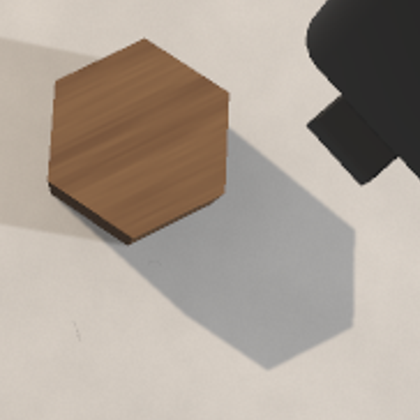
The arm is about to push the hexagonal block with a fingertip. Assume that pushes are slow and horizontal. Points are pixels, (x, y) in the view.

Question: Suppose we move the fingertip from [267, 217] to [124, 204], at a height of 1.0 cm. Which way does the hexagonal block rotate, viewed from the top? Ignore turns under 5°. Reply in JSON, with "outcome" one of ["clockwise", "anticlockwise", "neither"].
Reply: {"outcome": "clockwise"}
